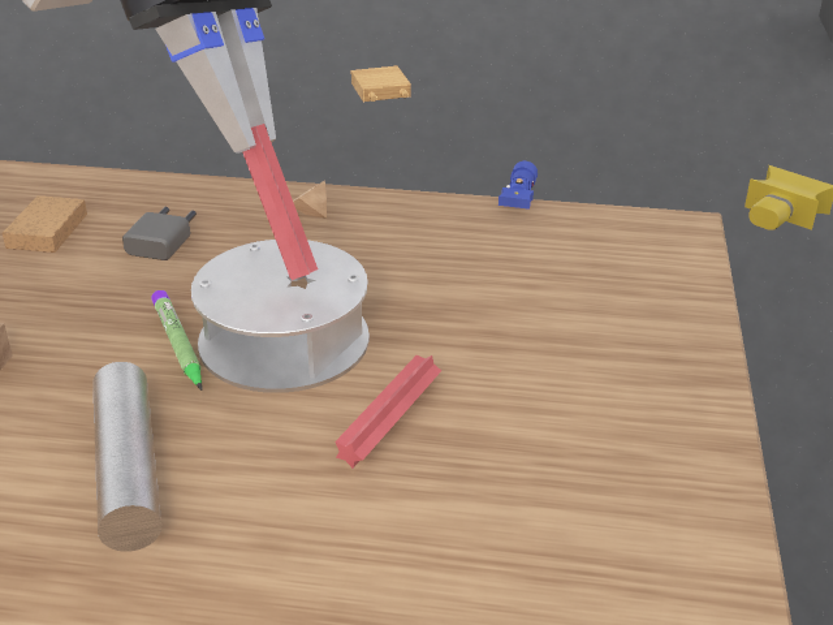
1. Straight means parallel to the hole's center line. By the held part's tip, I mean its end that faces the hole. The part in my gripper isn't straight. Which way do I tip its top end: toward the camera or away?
Toward the camera.
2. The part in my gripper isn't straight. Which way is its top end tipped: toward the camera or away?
Away from the camera.
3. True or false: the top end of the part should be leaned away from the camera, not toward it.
False
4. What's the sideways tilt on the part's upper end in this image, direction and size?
Left, 17°
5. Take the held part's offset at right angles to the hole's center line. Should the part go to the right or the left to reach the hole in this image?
The left
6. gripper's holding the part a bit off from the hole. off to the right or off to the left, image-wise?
to the right
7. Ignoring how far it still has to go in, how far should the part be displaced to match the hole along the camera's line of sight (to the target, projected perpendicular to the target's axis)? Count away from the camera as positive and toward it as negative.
+11 mm
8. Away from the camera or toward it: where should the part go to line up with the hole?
Away from it
